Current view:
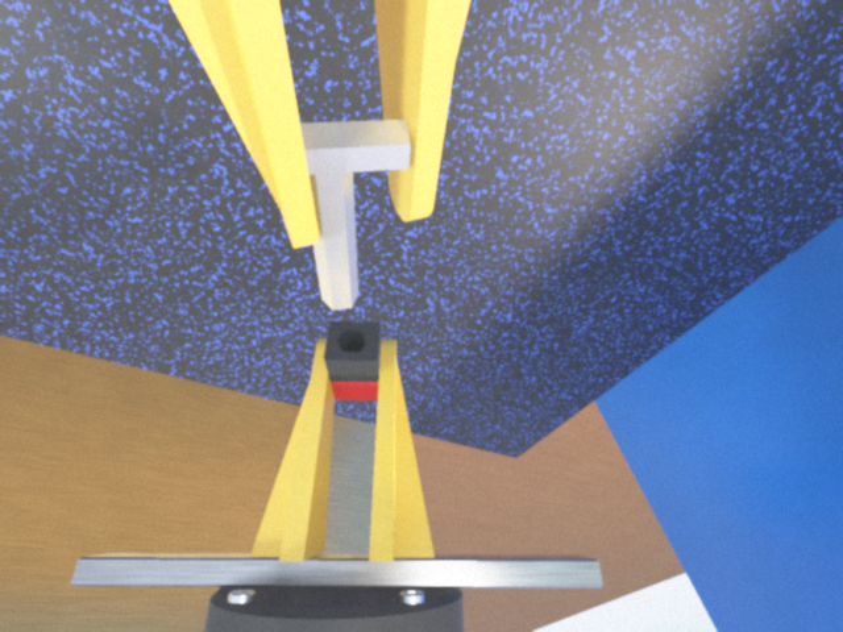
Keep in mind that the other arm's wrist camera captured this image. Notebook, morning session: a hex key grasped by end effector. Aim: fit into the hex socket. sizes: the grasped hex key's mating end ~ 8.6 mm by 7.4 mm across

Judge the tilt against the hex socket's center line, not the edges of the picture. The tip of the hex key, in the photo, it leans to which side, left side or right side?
left
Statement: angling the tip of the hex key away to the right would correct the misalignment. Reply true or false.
true
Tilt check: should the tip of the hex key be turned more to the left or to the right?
right
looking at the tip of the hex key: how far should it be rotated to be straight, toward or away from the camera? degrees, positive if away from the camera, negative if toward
-3°
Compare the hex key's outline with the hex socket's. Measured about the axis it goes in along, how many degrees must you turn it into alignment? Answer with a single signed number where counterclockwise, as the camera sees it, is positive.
-13 degrees
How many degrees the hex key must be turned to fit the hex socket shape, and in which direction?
13° clockwise
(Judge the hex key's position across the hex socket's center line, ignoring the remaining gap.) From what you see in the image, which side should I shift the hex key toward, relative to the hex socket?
The right
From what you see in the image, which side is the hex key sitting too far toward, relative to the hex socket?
The left
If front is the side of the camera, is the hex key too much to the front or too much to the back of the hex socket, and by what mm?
Too much to the front, 2.6 mm.
